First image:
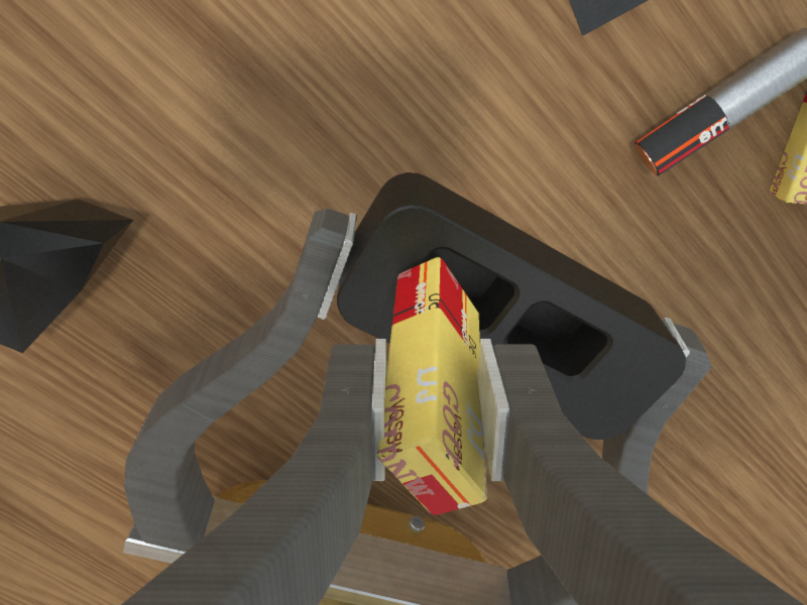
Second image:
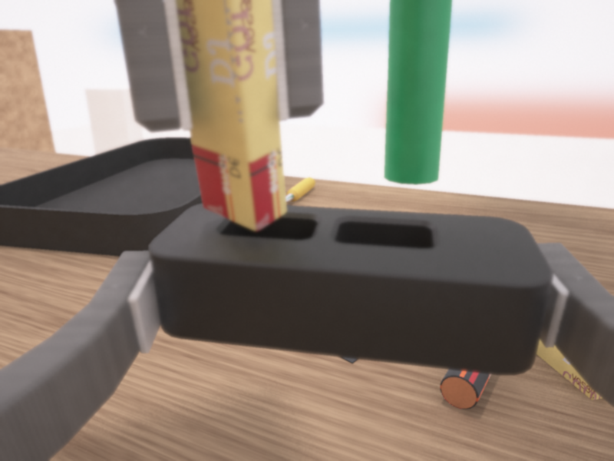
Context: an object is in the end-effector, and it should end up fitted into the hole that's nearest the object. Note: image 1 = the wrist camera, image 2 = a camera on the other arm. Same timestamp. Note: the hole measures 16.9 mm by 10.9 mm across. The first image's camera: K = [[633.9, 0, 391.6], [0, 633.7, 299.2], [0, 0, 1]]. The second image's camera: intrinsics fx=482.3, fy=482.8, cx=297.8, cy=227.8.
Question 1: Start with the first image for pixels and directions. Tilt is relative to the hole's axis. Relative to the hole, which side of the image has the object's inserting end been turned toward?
Right
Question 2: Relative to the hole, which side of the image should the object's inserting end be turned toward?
Left
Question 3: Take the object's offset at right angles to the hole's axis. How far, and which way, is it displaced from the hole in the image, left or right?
4.0 mm left
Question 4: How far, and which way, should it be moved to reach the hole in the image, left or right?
4.0 mm right
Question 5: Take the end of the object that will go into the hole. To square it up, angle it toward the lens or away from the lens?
Away from the lens
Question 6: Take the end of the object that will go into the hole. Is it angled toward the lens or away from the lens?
Toward the lens
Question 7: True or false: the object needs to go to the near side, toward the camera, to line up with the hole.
False
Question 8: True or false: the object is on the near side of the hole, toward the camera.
True
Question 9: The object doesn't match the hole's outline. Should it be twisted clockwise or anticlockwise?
anticlockwise
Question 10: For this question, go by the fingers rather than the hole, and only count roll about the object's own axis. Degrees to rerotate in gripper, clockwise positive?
+31.3°
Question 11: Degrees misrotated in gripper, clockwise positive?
-31.3°
